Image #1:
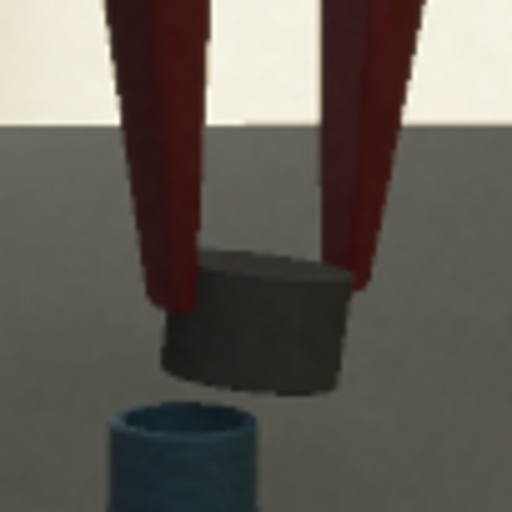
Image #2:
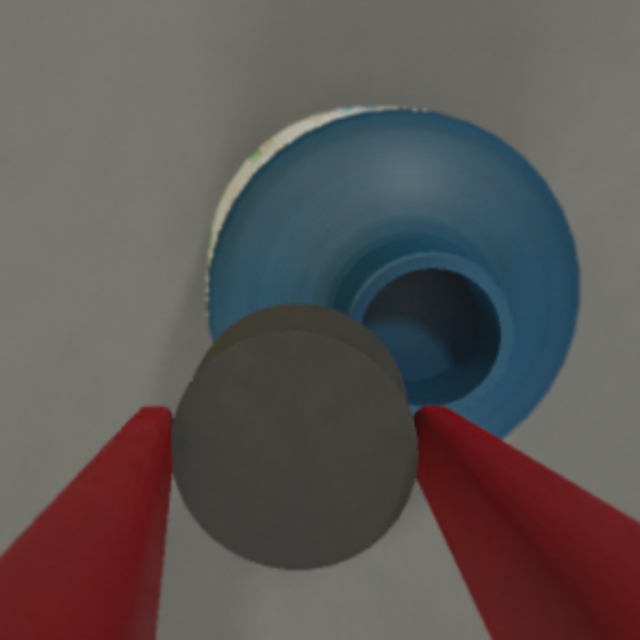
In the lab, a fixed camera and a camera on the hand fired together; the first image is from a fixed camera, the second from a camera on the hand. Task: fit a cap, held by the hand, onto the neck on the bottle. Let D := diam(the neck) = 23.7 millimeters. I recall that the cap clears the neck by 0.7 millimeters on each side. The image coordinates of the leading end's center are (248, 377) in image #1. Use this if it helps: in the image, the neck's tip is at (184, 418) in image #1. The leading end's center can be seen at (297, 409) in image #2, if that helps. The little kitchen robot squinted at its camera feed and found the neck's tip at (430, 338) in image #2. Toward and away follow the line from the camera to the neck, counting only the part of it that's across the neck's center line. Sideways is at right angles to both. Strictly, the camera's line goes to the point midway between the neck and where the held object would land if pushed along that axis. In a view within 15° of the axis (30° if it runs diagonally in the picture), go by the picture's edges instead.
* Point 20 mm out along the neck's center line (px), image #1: (186, 293)
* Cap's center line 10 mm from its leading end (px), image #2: (295, 431)
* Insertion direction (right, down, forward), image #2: [0.00, -0.17, 0.99]
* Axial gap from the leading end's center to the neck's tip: 2.8 mm
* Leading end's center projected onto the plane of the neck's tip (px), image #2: (296, 402)
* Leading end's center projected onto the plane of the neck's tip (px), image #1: (247, 393)
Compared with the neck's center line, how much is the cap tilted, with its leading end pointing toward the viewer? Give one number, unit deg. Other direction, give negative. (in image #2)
-4.2
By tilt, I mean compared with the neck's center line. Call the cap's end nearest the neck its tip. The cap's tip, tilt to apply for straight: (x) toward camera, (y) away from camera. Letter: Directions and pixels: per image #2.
x
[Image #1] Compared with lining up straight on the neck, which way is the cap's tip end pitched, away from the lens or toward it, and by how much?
Toward the lens, 3.0°
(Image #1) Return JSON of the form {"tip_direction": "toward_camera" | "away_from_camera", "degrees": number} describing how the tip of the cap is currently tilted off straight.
{"tip_direction": "toward_camera", "degrees": 3.0}
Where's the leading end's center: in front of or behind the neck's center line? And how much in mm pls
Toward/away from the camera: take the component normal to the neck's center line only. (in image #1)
17.7 mm behind
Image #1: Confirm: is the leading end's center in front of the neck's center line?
No
